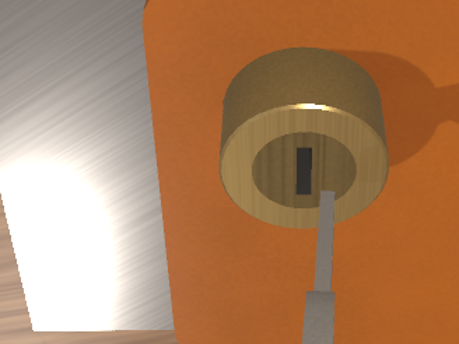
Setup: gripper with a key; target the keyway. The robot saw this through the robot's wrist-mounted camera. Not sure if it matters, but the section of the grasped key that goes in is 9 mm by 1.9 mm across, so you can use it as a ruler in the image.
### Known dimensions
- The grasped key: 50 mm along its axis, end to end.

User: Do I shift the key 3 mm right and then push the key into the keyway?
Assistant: No. That move goes the wrong way. Swing the key's rear end 4° right and 14° farther from the camera, pivoting on its tip. Move the key 3 mm left. Then guide it straight in.
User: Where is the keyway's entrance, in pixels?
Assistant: (304, 171)
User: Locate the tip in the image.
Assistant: (327, 207)
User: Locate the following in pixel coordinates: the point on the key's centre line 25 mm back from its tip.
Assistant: (321, 330)
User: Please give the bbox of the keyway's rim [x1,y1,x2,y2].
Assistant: [296, 147, 312, 194]
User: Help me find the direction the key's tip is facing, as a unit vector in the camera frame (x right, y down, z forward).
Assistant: [0.07, -0.35, 0.93]
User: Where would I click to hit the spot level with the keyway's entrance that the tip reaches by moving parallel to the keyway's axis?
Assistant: (325, 170)
